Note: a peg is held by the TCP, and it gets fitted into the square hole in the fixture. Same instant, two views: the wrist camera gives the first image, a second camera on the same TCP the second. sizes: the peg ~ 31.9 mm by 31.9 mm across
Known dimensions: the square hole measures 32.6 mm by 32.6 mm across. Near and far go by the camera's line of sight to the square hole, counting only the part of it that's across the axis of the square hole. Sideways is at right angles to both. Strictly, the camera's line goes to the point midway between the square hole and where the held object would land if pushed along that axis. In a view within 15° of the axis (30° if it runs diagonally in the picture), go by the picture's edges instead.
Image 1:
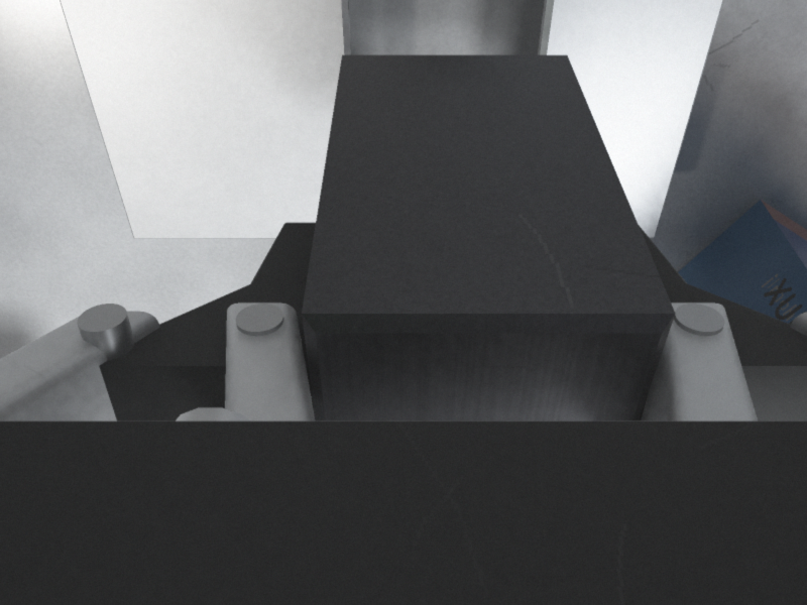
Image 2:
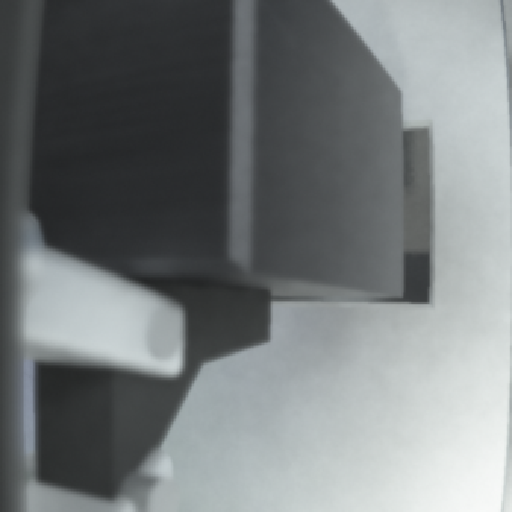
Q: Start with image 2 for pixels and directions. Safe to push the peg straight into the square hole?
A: Yes. It's lined up and straight, so slide it straight in.
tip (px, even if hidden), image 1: (449, 150)
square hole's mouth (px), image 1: (443, 95)
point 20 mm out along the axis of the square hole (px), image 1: (449, 152)
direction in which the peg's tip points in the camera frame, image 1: [0.00, -0.67, 0.75]
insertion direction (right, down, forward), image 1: [0.00, -0.67, 0.75]
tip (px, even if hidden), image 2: (308, 196)
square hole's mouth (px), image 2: (343, 214)
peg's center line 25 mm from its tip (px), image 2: (240, 165)
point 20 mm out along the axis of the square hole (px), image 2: (305, 196)
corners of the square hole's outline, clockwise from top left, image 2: (264, 136), (427, 124), (428, 303), (261, 301)
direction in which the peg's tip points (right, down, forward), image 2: [0.45, -0.02, 0.89]
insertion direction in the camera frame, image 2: [0.45, -0.01, 0.89]
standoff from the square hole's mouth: 19.1 mm
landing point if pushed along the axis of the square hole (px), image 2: (344, 214)
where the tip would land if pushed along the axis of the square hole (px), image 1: (444, 95)
